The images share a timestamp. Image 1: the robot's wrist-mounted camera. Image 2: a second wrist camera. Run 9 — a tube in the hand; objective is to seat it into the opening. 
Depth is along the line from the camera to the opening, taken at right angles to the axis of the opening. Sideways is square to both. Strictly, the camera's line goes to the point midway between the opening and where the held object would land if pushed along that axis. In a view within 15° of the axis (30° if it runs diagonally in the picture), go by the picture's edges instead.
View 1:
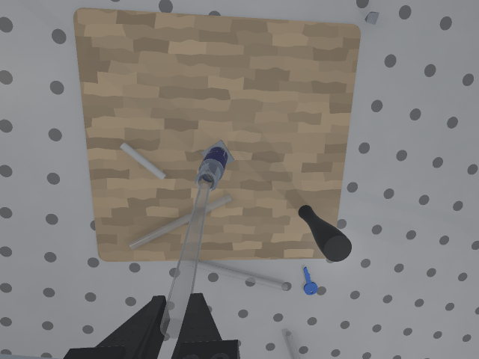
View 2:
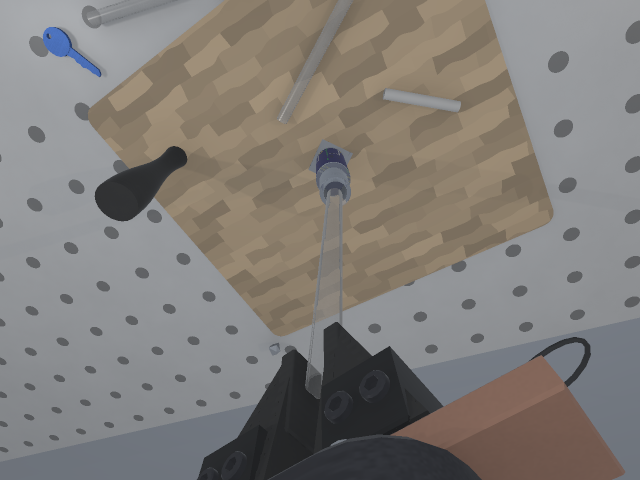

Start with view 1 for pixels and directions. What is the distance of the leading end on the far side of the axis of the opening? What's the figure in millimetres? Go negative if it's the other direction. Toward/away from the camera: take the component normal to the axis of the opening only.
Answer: +2
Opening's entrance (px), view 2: (335, 192)
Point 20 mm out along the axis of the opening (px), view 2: (336, 201)
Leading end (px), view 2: (334, 195)
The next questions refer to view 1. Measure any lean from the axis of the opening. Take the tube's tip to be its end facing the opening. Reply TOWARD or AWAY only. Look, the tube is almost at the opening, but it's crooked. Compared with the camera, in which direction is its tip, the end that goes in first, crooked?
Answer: AWAY
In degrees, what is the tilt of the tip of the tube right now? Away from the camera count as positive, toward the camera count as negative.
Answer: +2°
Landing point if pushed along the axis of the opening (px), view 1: (206, 184)
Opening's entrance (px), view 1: (206, 182)
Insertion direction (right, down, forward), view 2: [0.00, -0.40, 0.92]
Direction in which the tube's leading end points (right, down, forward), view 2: [0.05, -0.44, 0.90]
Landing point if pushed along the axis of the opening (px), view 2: (333, 190)
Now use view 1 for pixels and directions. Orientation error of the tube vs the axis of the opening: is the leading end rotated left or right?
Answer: Left
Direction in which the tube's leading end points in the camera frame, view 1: [-0.05, -0.30, 0.95]
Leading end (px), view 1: (204, 188)
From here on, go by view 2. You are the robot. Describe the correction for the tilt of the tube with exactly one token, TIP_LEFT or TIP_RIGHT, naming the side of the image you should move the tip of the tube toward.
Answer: TIP_LEFT
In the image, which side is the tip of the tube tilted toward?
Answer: Right
